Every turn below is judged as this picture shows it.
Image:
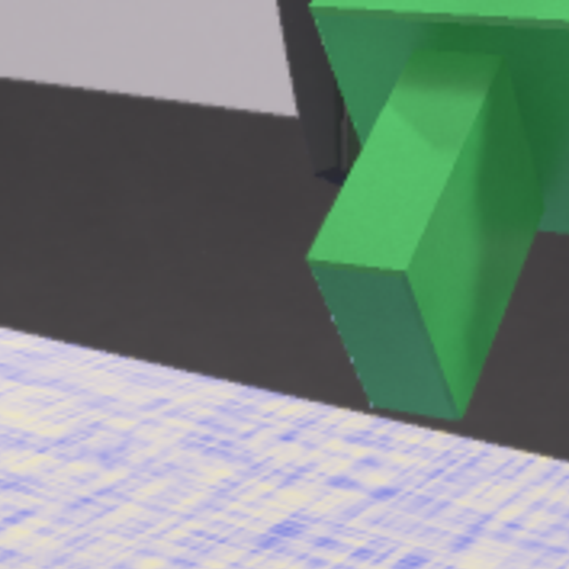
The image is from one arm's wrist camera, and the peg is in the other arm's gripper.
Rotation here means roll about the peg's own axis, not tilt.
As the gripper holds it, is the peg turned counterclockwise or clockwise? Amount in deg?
25° clockwise

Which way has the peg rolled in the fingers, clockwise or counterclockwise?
clockwise
